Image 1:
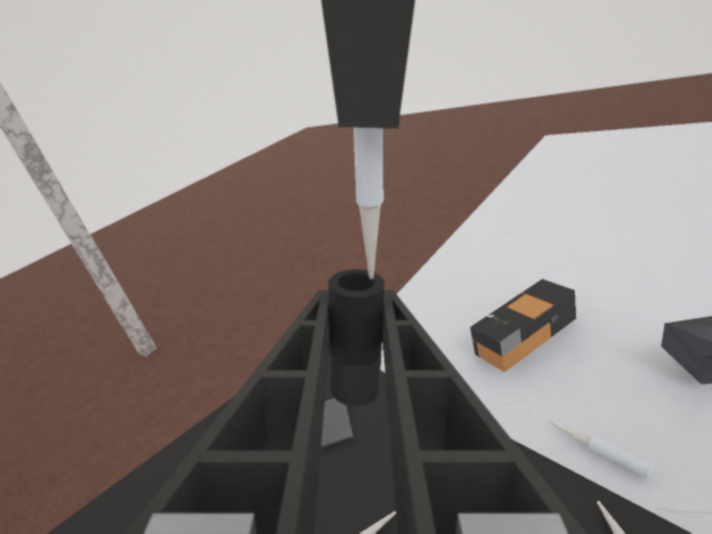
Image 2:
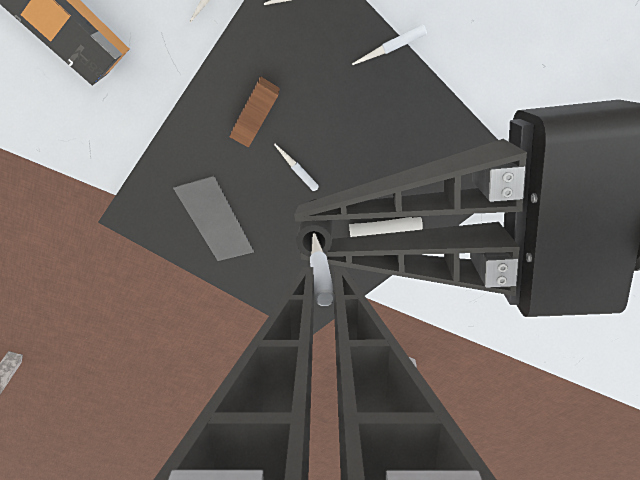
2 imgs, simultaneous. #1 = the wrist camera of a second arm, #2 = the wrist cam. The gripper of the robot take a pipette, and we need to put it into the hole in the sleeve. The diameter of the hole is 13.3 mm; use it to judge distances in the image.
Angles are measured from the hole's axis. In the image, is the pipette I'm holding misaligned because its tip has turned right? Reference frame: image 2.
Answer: No
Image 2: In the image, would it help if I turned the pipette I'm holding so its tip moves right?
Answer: Yes
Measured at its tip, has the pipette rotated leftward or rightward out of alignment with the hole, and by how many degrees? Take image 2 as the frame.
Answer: Leftward, 7°
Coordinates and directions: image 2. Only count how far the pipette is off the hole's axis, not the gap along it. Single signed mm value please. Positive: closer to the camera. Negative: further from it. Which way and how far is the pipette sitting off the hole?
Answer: 5.4
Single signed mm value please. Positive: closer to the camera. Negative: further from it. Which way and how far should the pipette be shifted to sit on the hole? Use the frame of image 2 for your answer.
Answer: -5.4
